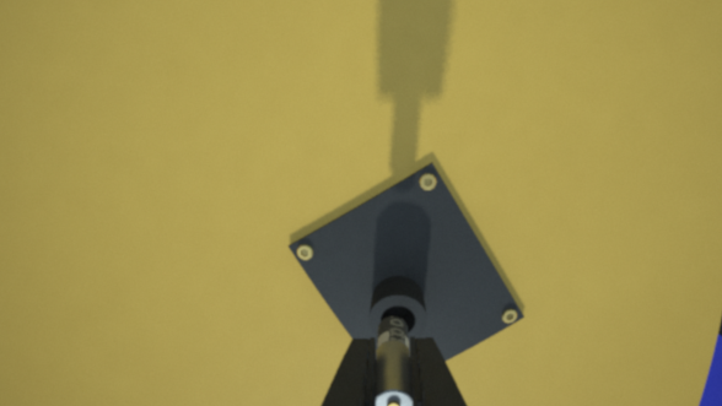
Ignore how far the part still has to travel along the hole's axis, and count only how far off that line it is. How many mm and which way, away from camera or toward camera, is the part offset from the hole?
2.3 mm toward the camera.
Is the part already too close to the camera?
Yes
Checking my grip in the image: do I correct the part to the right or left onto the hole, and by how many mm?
Right, 1.9 mm
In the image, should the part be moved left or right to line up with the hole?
Right
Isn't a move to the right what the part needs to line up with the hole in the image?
Yes
